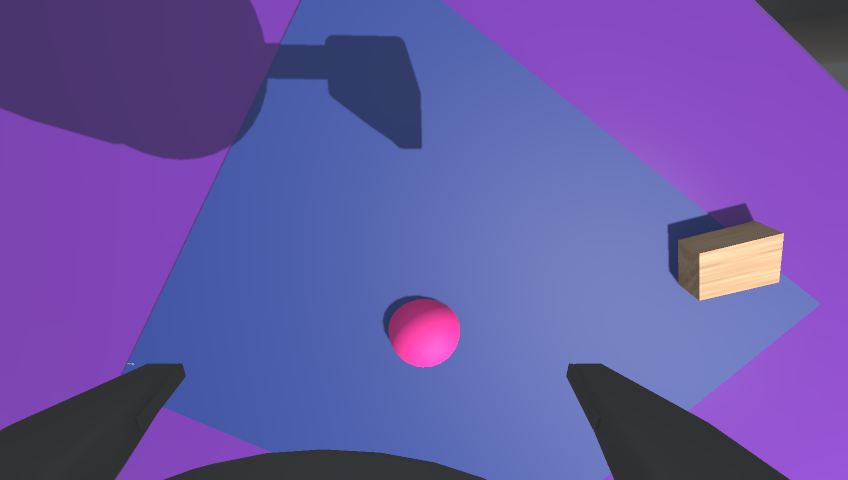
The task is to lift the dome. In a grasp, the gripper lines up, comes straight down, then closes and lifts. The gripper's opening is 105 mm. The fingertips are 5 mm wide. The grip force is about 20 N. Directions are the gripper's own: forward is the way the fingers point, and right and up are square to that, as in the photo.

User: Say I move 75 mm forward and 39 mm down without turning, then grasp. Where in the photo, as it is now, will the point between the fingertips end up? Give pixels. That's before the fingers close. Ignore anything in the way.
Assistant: (393, 325)

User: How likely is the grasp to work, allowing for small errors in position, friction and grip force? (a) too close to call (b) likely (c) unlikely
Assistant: c

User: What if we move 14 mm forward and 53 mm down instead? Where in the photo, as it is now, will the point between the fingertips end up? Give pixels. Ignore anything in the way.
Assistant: (386, 457)

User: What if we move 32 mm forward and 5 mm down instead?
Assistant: (386, 316)

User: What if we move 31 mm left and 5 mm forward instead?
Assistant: (269, 357)

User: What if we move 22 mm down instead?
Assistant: (380, 426)

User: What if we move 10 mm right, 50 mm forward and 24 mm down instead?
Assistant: (415, 330)

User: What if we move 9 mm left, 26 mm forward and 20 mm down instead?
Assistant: (359, 363)

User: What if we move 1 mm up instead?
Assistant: (377, 365)

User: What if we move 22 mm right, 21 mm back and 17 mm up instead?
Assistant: (470, 375)
